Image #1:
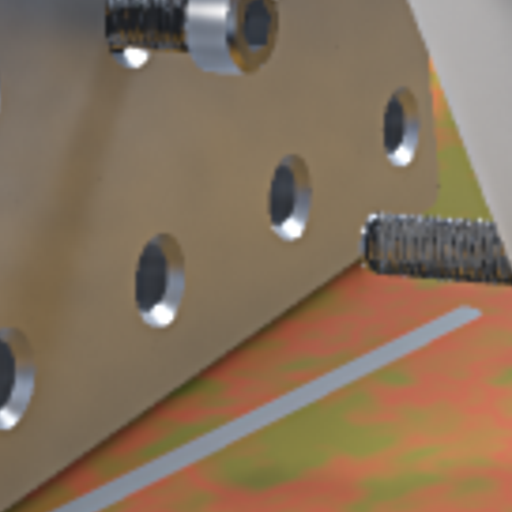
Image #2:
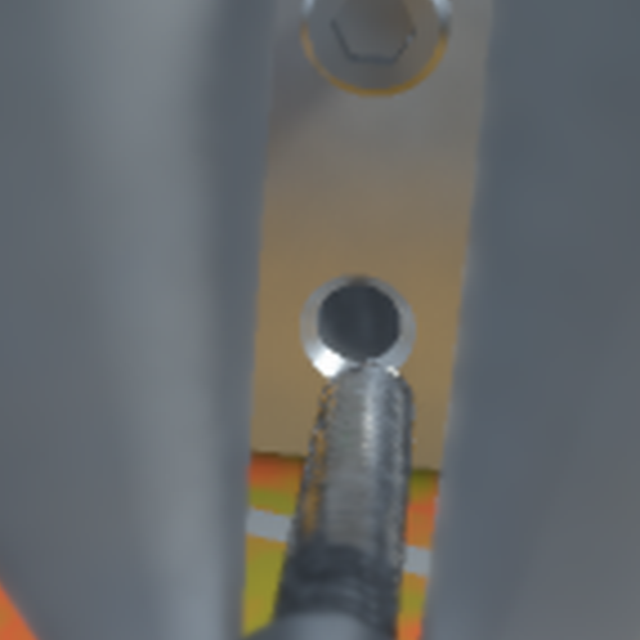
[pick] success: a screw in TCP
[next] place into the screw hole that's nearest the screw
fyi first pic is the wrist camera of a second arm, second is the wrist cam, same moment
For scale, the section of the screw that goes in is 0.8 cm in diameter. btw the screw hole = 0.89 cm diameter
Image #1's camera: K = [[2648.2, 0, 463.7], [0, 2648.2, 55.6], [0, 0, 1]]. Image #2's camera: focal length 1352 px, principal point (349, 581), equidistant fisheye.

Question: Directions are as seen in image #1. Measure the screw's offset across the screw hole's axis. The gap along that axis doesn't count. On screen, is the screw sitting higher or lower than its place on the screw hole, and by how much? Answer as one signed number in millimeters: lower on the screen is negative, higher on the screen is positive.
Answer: +7.0 mm

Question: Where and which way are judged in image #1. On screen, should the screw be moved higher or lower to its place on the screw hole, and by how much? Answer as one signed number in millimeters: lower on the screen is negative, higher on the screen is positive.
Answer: -7.0 mm
